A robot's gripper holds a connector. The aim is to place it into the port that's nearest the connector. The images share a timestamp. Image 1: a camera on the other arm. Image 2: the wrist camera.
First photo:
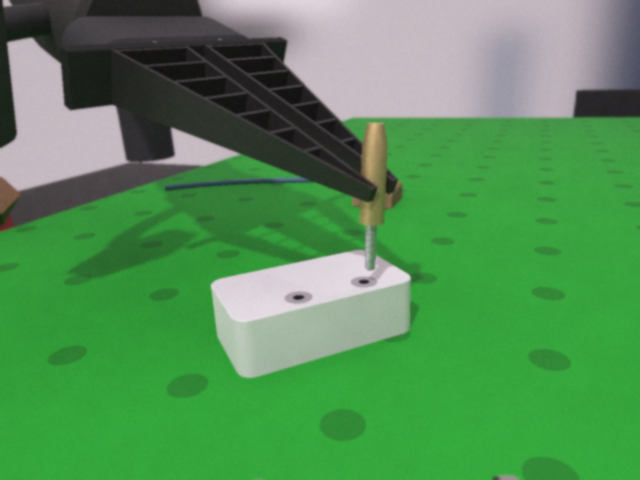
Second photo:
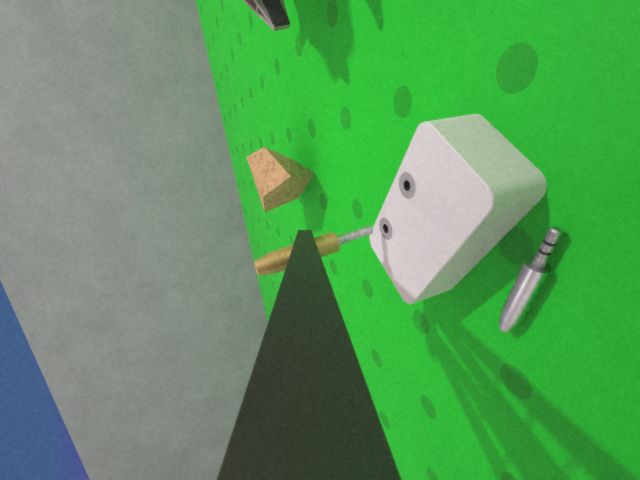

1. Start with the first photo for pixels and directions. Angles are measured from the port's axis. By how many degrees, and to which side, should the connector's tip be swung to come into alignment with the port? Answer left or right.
3 degrees, right
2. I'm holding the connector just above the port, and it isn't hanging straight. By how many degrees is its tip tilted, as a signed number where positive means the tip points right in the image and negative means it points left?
-3°
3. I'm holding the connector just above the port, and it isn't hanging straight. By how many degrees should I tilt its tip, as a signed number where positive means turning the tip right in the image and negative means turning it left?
3°
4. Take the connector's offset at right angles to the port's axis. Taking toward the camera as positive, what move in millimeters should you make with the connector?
-1.5 mm
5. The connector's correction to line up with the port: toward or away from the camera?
Away
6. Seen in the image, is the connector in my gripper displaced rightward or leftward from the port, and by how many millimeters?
Rightward, 2.3 mm
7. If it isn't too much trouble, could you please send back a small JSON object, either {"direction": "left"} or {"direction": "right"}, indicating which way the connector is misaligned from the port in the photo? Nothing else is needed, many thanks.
{"direction": "right"}
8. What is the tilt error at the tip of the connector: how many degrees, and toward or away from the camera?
3° toward the camera
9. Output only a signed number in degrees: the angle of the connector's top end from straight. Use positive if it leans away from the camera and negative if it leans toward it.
3
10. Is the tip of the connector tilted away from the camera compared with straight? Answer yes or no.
no
